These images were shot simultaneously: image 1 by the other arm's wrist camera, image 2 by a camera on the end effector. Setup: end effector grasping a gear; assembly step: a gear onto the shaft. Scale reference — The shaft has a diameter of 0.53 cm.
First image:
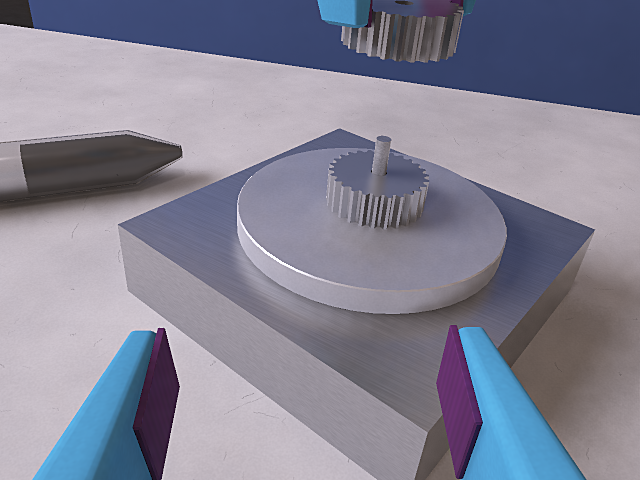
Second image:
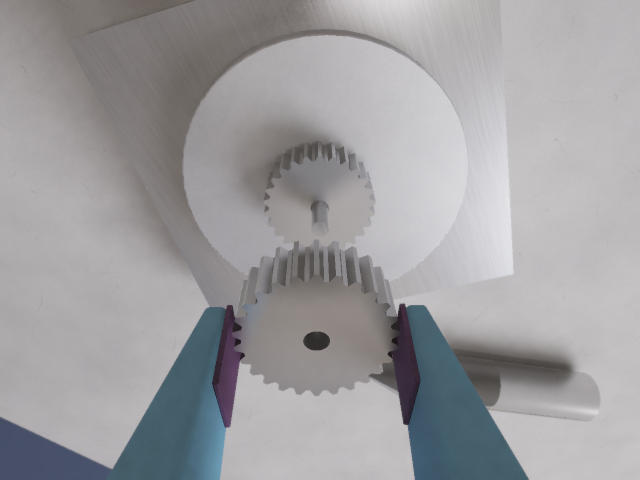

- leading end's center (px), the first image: (397, 44)
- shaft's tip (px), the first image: (383, 138)
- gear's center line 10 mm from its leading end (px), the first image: (402, 12)
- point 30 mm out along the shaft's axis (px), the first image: (396, 53)
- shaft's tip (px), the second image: (320, 229)
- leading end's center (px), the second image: (316, 302)
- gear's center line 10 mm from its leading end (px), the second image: (316, 331)
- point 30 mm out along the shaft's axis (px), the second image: (321, 292)
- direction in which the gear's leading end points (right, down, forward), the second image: [-0.02, -0.53, 0.84]
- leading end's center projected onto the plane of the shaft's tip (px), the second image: (315, 233)
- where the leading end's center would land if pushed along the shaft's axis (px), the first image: (384, 136)
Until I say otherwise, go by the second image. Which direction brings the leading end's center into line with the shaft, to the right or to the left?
right
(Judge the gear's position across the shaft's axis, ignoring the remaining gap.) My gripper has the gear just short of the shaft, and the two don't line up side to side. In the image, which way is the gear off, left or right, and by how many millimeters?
Left, 1.3 mm
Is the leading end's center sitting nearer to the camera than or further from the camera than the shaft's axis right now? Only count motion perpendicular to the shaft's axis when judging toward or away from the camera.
further
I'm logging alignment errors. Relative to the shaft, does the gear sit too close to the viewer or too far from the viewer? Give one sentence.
It sits too far from the viewer.
